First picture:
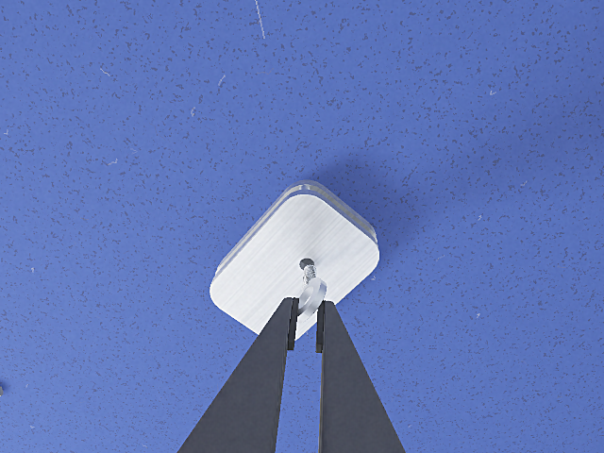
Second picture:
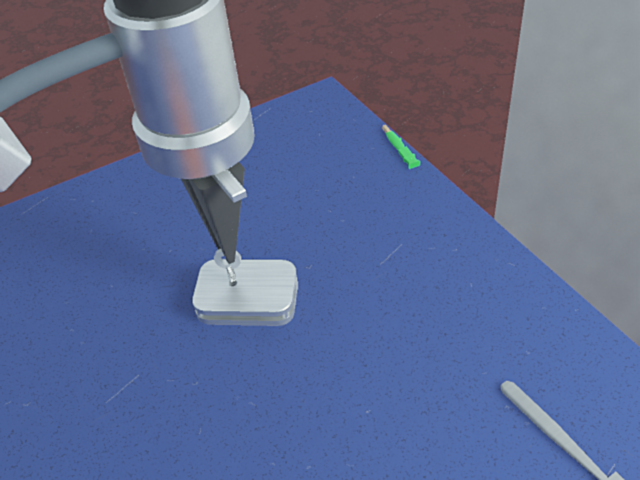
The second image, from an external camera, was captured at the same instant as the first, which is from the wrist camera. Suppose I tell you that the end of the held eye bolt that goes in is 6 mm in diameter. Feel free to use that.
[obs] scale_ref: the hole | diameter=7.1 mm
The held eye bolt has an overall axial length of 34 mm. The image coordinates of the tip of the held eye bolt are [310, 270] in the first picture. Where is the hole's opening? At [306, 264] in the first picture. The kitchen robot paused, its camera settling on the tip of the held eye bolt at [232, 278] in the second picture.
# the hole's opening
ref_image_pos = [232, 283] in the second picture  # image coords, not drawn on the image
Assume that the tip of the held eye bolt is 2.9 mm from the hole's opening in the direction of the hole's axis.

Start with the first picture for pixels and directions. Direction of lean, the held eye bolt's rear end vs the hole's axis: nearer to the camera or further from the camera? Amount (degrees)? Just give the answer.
0.6° nearer

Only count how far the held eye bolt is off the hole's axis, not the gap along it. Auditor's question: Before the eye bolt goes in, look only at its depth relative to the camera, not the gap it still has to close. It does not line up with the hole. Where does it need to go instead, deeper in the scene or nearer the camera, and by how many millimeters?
Nearer the camera, 1.0 mm

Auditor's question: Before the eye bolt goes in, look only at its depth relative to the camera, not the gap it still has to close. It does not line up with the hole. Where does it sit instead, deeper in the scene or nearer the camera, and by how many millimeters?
Deeper in the scene, 1.0 mm

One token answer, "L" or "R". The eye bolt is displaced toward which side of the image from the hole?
R

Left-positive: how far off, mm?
-1.7 mm

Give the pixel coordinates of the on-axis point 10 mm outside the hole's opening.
[305, 276]

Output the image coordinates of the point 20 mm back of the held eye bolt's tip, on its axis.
[308, 295]

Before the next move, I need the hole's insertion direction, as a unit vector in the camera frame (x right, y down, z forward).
[0.06, -0.45, 0.89]

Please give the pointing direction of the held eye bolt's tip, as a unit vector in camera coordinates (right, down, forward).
[0.06, -0.44, 0.90]

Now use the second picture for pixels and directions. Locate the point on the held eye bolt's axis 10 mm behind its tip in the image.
[230, 270]

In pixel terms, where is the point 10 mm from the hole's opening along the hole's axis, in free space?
[231, 274]

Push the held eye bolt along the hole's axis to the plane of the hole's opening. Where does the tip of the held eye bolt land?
[233, 281]

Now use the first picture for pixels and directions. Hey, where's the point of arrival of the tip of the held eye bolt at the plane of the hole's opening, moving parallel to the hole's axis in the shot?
[310, 266]

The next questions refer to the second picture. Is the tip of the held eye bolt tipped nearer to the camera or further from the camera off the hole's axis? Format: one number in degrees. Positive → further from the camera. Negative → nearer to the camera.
0.4
